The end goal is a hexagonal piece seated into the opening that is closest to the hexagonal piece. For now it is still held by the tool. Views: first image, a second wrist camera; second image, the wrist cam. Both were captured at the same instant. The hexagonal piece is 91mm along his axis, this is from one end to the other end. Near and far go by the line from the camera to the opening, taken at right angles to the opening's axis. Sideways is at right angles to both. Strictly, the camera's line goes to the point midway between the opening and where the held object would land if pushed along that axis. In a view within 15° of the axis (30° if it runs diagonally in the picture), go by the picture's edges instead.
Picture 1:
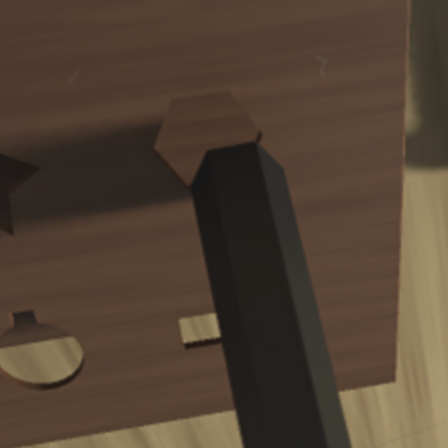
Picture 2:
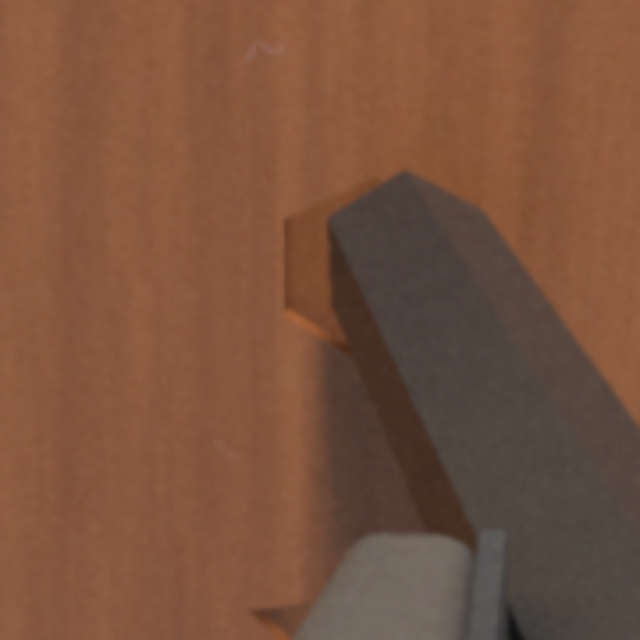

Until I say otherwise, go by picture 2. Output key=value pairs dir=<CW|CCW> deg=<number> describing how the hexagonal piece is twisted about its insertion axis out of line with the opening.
dir=CCW deg=3.1
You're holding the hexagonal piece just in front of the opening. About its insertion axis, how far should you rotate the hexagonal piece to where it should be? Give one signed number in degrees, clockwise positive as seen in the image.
+3.1°
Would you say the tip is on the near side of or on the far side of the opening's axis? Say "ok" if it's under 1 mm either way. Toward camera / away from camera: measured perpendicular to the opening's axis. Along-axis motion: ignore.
Near side
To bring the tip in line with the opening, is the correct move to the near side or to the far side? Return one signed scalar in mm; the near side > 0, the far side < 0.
-4
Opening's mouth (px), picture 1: [207, 143]
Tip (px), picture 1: [236, 177]
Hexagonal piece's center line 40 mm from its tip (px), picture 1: [285, 396]
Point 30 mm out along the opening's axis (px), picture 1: [236, 260]
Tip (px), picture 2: [407, 256]
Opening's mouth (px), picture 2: [372, 274]
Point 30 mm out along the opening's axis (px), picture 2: [326, 398]
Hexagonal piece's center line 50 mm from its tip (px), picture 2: [542, 499]
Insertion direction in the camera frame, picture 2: [-0.06, -0.41, 0.91]
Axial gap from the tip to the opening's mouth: 5 mm
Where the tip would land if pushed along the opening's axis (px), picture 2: [412, 239]
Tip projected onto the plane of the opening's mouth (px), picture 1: [232, 159]
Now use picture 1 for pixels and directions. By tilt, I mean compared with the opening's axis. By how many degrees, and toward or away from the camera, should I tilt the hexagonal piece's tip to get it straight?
14.9 degrees, away from the camera.
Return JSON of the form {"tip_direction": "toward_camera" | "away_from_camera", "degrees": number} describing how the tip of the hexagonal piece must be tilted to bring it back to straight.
{"tip_direction": "away_from_camera", "degrees": 14.9}
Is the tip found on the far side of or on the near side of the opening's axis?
Far side
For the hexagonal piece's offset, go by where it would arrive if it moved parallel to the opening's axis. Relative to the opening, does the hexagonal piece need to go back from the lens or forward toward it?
Forward toward the lens, 4 mm.
